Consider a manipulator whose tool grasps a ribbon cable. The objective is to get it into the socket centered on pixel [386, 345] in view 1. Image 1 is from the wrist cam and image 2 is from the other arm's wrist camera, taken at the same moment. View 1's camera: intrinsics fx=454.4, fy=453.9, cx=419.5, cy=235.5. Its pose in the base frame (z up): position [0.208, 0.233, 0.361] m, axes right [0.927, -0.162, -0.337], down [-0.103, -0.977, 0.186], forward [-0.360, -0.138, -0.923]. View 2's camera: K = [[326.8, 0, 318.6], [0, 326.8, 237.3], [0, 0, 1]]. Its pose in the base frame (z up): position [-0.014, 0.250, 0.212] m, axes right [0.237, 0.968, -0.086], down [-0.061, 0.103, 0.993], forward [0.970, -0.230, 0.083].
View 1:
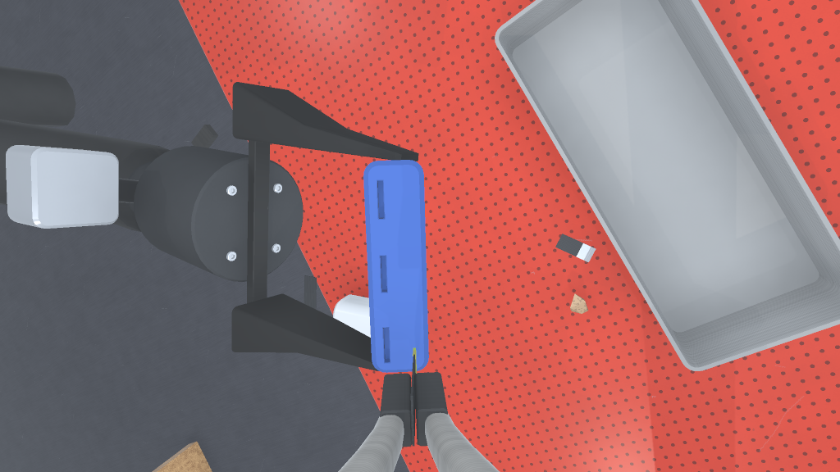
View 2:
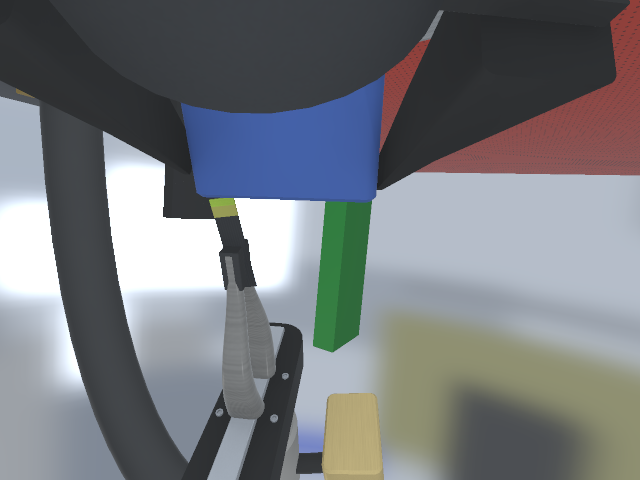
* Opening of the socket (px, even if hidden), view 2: [223, 194]
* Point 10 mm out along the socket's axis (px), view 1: [385, 355]
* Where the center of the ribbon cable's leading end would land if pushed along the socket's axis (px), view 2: [219, 187]

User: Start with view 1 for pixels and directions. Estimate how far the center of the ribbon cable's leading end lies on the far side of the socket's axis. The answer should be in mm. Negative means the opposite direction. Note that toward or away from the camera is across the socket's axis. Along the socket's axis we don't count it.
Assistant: 5

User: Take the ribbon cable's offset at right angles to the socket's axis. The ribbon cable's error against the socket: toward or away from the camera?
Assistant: Away
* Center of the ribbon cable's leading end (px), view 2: [221, 198]
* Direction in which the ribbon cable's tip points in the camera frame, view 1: [0.00, 0.01, 1.00]

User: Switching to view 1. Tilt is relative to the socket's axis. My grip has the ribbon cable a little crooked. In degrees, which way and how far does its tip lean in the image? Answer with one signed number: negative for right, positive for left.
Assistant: -2°

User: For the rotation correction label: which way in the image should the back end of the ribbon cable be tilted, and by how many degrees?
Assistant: Right, 2°

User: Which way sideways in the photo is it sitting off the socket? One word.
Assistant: right

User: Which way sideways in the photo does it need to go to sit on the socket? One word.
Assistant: left
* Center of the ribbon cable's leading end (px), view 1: [415, 365]
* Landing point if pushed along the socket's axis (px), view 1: [414, 359]
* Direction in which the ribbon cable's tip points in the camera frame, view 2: [-0.15, -0.91, -0.39]
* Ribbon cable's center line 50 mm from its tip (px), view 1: [412, 415]
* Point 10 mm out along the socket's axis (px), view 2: [225, 214]

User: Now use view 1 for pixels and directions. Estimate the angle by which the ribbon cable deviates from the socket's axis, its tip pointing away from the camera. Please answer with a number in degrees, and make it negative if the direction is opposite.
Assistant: 8

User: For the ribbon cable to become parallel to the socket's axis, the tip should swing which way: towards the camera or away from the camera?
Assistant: Towards
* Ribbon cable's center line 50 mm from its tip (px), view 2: [244, 281]
